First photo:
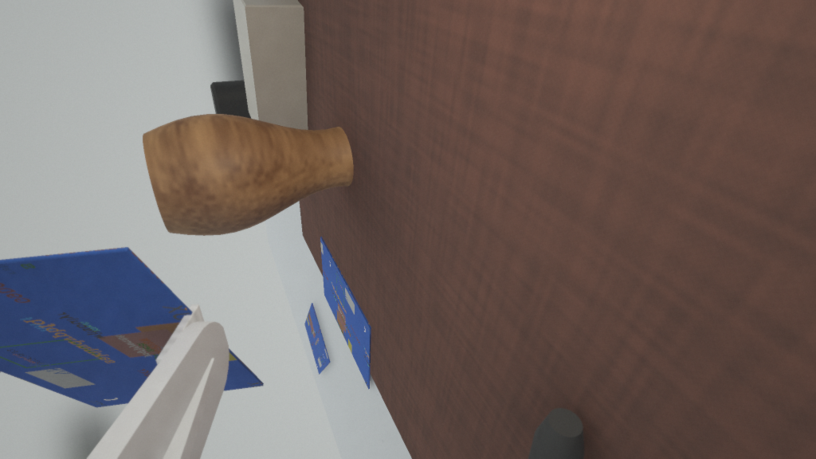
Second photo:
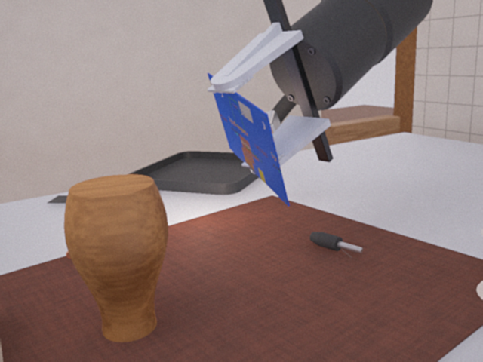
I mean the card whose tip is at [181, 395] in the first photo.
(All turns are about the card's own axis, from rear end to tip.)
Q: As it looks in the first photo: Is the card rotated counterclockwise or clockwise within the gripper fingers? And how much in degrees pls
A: counterclockwise, 7°
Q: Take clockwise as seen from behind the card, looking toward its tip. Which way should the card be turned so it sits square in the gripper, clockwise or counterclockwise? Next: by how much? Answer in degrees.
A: clockwise, 7°
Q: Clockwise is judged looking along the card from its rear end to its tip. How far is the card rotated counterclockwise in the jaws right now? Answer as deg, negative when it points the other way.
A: 7
